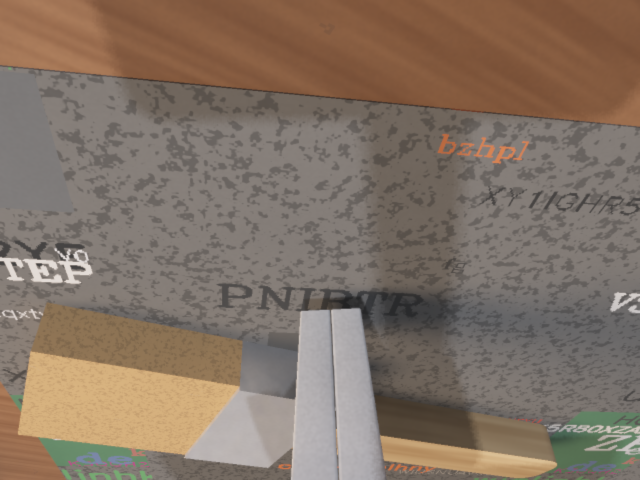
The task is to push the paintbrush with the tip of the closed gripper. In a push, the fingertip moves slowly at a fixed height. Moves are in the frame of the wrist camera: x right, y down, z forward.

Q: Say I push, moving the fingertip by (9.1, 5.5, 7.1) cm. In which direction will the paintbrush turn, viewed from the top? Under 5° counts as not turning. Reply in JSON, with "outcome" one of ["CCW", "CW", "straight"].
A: {"outcome": "straight"}
